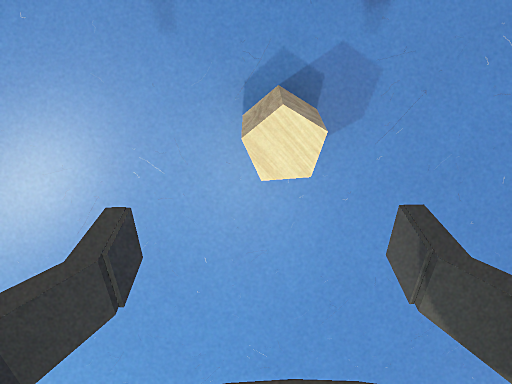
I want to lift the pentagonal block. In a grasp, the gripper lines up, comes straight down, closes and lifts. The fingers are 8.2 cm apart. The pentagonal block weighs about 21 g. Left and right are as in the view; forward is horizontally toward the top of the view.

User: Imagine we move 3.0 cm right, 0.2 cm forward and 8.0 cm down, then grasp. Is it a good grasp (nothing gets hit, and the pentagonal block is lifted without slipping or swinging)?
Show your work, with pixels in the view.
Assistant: Open fingertips: [238, 131] and [396, 130]
Their height above the table: 1.6 cm
Way in: clear.
The fingers overlap it by 1.6 cm from their tips.
Width at the pads: 4.0 cm
Once gripped, the pads press on it head-on.
Weight: about 21 g
Center of mass: [282, 134], 0.3 cm horizontally from the middle of where it's gripped
The pads can hold that.
Answer: Yes.

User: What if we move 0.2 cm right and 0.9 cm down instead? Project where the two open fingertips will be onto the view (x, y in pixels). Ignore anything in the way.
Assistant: [150, 216] and [387, 213]

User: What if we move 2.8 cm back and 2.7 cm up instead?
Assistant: [129, 363] and [402, 360]
